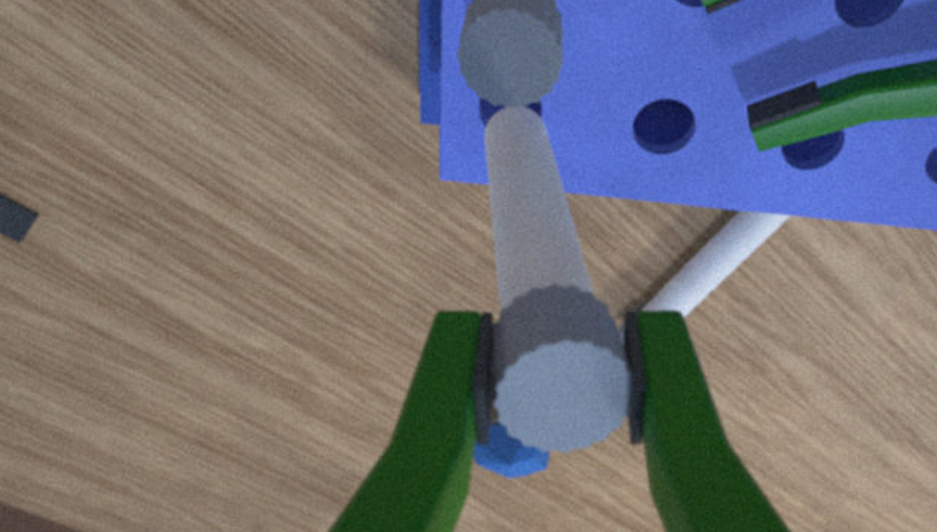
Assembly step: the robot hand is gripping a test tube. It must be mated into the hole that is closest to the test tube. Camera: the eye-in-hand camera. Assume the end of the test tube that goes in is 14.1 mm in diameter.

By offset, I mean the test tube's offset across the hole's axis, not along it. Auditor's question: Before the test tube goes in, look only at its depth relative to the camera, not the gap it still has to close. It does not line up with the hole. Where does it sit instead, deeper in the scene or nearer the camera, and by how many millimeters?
Nearer the camera, 6 mm
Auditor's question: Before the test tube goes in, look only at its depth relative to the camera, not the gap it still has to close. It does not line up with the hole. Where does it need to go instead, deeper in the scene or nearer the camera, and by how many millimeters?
Deeper in the scene, 6 mm
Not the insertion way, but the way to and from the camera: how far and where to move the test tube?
6 mm farther from the camera
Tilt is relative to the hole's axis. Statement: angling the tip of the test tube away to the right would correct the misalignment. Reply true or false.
true
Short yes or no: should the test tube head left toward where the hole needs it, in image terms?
Yes
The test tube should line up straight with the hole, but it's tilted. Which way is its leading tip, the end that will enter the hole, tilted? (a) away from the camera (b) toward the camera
a
